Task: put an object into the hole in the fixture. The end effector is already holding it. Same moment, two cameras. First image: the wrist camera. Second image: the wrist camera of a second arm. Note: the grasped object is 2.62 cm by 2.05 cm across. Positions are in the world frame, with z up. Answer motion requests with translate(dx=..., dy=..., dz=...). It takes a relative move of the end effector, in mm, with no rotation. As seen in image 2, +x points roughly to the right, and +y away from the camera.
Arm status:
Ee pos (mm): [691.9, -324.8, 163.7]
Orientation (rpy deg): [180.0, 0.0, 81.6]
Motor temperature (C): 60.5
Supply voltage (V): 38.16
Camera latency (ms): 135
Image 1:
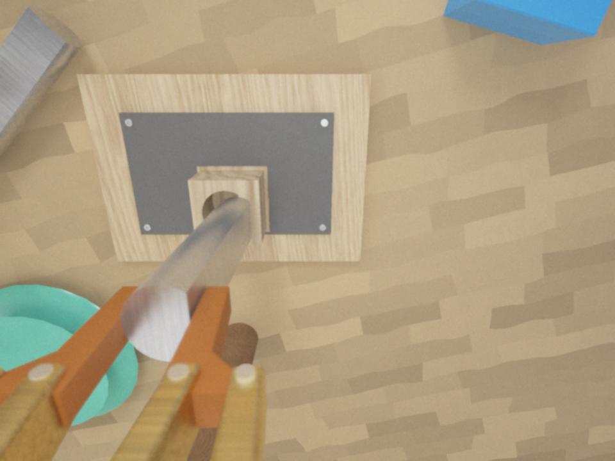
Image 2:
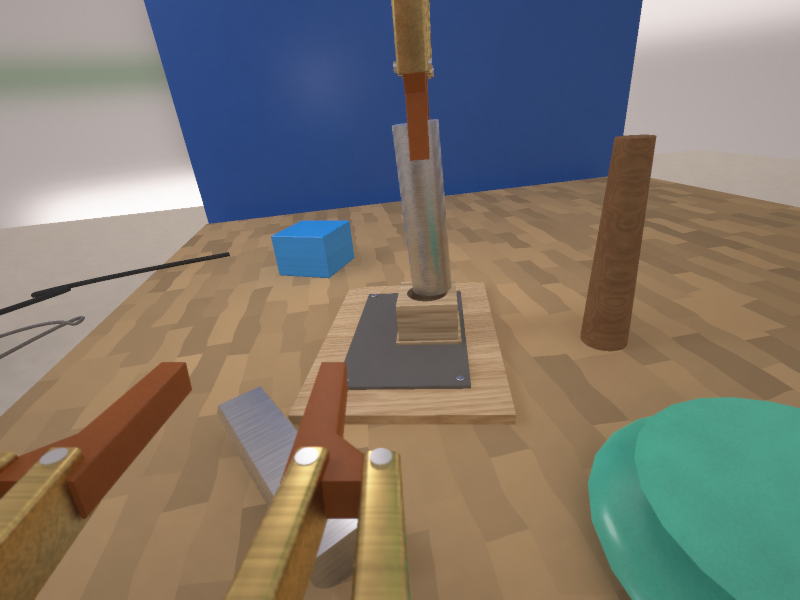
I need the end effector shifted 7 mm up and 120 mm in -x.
translate(dx=-120.0, dy=0.0, dz=7.0)
